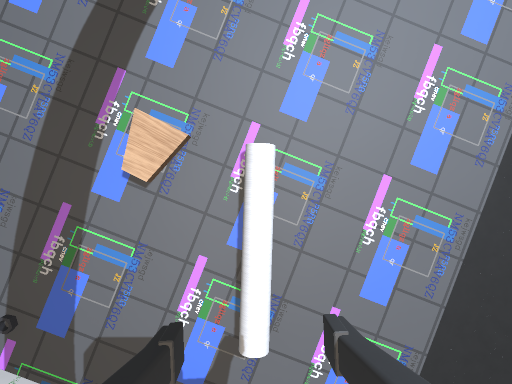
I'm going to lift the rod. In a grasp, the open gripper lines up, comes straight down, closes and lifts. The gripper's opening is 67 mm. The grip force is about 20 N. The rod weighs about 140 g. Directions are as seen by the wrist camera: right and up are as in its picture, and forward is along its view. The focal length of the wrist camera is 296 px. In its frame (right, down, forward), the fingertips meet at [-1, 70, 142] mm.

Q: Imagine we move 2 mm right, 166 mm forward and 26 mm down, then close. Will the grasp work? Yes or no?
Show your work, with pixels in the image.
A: Open fingertips: [225, 286] and [289, 282]
Their height above the table: 13 mm
Way in: clear.
The fingers overlap it by 18 mm from their tips.
Width at the pads: 31 mm
Once gripped, the pads press on it head-on.
Weight: about 140 g
Center of mass: [257, 247], 39 mm horizontally from the middle of where it's gripped
The pads can hold that.
Answer: Yes

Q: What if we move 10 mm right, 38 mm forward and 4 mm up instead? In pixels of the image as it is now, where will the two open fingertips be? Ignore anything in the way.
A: [215, 302] and [325, 297]

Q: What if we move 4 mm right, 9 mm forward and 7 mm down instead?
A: [197, 347] and [328, 339]

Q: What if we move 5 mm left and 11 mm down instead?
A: [173, 363] and [312, 355]

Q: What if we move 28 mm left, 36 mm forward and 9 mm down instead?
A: [151, 325] and [262, 319]

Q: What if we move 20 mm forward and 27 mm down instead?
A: [192, 373] and [315, 366]

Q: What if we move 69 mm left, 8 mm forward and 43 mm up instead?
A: [50, 248] and [184, 242]

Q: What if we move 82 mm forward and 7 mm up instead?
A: [210, 277] and [298, 273]

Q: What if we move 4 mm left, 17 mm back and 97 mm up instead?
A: [163, 129] and [322, 124]
